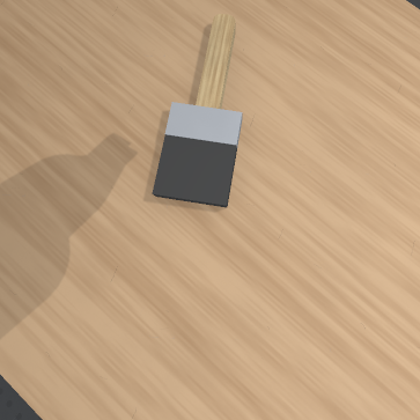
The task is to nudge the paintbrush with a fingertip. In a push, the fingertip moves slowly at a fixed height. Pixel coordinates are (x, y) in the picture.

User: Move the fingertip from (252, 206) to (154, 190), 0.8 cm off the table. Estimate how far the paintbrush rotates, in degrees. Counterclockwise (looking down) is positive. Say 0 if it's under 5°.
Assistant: -33
